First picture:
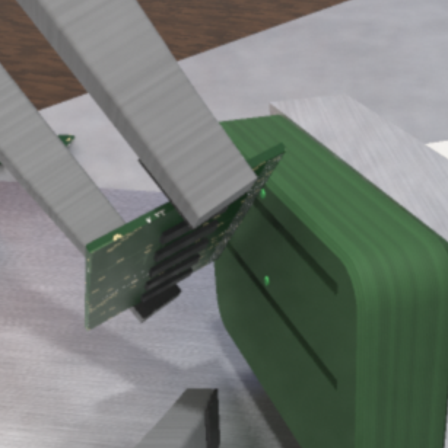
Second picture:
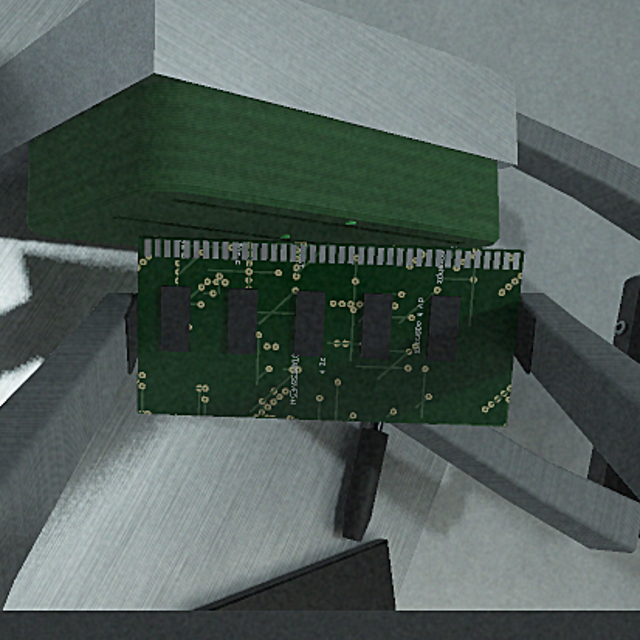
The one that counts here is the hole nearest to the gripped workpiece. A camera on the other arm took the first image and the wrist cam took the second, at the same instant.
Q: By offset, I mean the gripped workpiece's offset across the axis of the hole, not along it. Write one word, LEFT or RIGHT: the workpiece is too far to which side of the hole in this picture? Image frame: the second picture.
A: LEFT
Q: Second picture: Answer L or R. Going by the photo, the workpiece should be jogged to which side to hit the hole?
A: R
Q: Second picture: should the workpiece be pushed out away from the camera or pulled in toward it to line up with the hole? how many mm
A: pushed out away from the camera, 1.1 mm
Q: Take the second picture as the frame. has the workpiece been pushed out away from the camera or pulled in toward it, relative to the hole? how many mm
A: pulled in toward the camera, 1.1 mm
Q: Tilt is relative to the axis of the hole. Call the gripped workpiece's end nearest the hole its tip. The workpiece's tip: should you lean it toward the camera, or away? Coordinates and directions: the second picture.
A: away
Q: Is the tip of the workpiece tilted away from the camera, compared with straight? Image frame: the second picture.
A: No
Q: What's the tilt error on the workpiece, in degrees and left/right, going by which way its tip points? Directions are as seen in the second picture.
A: 3° right
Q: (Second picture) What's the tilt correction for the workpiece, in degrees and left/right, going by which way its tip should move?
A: 3° left
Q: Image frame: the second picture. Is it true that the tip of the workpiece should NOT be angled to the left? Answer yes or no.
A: no
